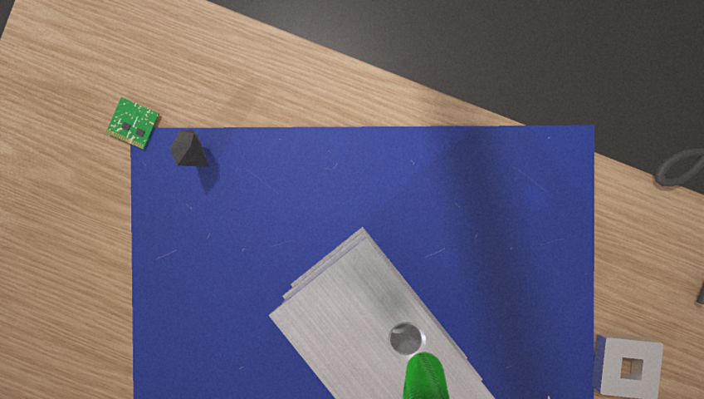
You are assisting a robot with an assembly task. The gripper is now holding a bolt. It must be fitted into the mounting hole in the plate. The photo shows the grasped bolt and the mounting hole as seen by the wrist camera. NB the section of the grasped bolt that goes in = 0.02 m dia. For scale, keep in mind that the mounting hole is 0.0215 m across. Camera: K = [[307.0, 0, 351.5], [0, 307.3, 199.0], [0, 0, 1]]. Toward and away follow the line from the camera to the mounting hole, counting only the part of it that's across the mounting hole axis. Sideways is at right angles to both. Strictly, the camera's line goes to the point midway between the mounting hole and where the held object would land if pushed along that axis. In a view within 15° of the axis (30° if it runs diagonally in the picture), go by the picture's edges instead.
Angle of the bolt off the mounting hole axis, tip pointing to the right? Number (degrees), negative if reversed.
8
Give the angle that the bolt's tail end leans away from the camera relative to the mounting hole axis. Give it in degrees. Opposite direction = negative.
-15
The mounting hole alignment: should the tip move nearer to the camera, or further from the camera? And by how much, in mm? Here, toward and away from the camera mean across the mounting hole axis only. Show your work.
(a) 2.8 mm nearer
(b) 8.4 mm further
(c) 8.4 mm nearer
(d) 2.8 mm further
Tip at (425, 371), mounting hole at (406, 340)
Gap along the axis ≈ 42.9 mm
Pushed straight in, it lands at (410, 335)
Its miss has a component of 4.1 px nearer to the camera
Scale that way ≈ 1.49 px/mm
Offset = 4.1 / 1.49 = 2.8 mm
So: d
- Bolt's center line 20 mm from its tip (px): (425, 386)
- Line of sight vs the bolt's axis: 18 deg
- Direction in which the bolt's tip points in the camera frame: [0.22, 0.19, 0.96]
